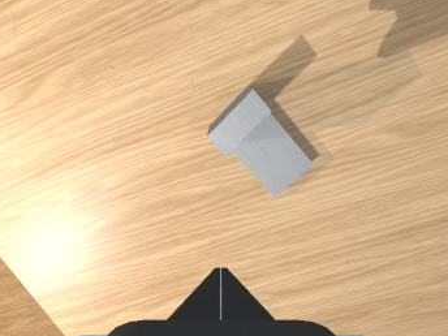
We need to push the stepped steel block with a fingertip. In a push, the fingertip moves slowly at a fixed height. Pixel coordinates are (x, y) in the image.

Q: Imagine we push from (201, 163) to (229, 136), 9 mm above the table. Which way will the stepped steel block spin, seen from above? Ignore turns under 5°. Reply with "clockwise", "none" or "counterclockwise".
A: clockwise
